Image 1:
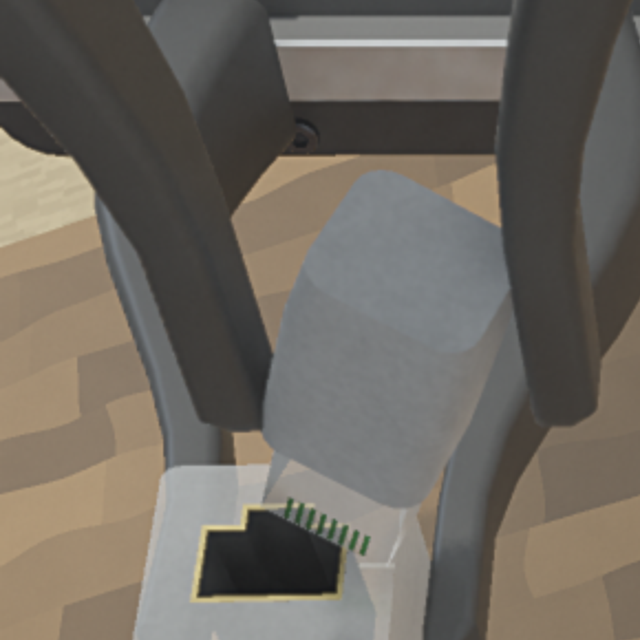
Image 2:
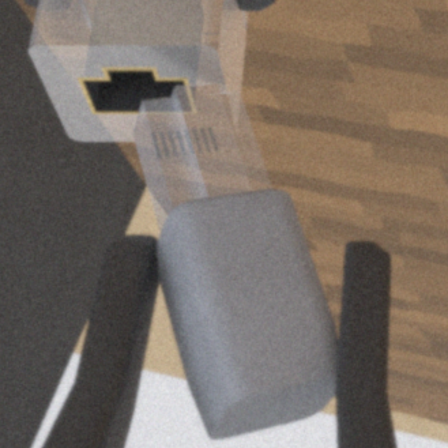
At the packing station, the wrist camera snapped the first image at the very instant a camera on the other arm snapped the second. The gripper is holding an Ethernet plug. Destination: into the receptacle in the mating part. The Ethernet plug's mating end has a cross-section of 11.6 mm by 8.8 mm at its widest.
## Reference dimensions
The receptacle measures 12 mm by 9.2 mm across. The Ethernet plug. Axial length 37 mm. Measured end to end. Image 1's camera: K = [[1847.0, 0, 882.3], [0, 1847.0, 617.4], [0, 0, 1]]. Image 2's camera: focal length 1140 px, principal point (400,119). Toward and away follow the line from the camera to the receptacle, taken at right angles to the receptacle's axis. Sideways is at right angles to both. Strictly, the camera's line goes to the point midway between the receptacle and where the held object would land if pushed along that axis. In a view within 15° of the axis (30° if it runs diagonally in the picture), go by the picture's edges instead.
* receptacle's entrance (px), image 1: (271,562)
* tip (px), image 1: (340,510)
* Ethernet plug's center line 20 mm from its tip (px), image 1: (378,387)
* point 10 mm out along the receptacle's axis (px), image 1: (242,499)
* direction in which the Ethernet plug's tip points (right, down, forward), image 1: [-0.39, 0.43, 0.82]
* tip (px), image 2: (185,111)
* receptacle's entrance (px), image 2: (138,96)
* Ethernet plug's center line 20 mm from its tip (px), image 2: (232,262)
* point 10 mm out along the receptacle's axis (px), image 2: (128,168)
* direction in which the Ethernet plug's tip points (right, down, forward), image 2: [-0.34, -0.82, 0.45]
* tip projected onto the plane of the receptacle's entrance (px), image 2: (189,83)
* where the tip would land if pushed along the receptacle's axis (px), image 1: (349,534)
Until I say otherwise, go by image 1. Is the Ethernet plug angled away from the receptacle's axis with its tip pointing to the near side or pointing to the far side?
far side
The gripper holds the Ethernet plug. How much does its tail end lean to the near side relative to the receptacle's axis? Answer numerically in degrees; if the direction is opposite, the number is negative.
11
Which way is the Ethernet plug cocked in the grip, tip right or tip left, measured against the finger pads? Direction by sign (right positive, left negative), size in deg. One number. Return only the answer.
-21
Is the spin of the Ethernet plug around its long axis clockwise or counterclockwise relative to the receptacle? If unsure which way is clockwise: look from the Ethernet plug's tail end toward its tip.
clockwise
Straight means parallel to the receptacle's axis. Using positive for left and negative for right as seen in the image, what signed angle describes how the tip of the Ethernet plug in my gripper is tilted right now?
17°
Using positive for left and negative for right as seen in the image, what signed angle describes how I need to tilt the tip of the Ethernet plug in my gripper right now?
-17°
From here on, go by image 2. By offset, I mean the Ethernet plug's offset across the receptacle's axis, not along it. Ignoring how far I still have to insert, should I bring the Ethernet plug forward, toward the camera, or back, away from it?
I should bring it back.
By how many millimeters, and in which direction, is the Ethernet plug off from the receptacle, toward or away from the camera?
4.3 mm toward the camera
